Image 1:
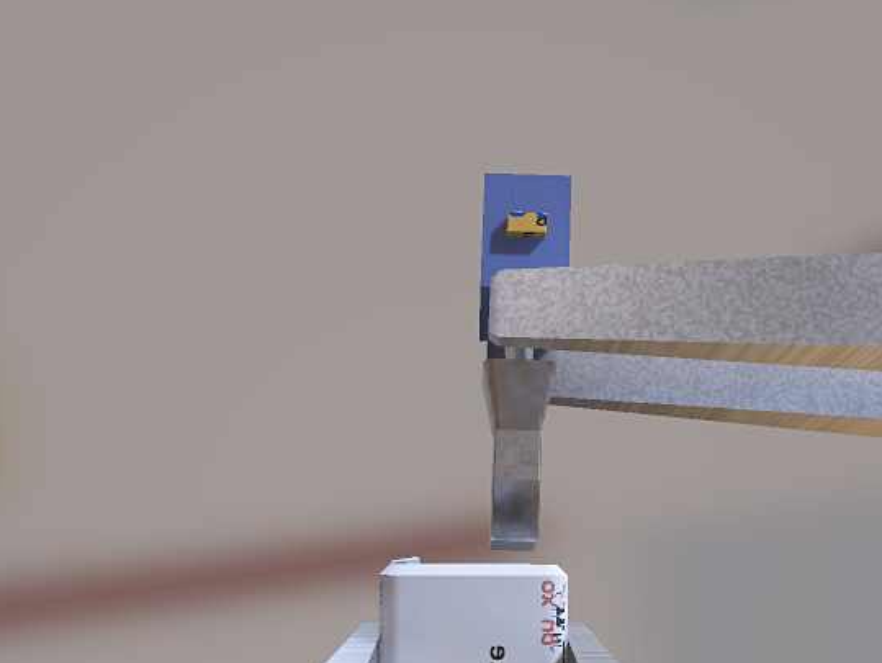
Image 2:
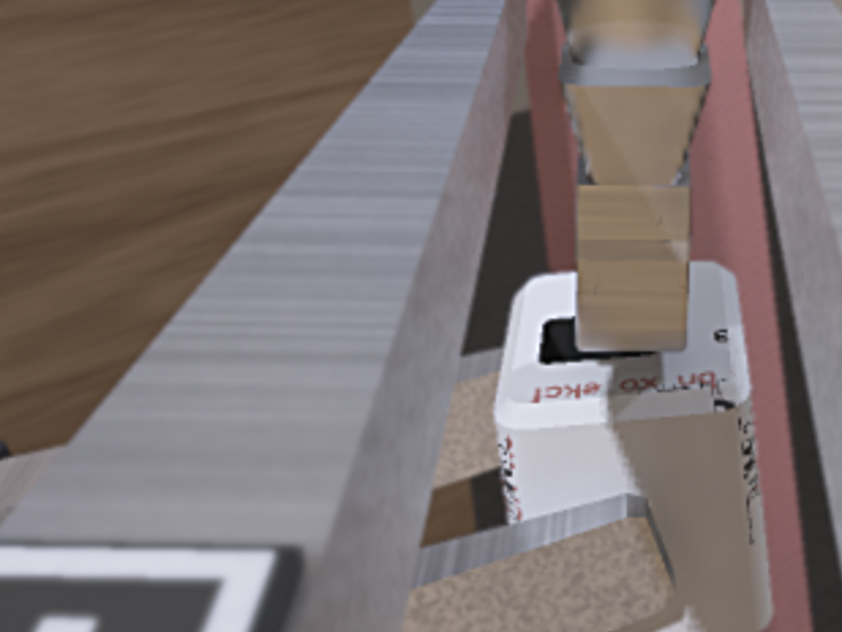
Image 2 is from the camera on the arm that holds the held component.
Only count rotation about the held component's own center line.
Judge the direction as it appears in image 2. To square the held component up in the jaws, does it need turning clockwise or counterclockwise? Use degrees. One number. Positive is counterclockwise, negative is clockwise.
0.0
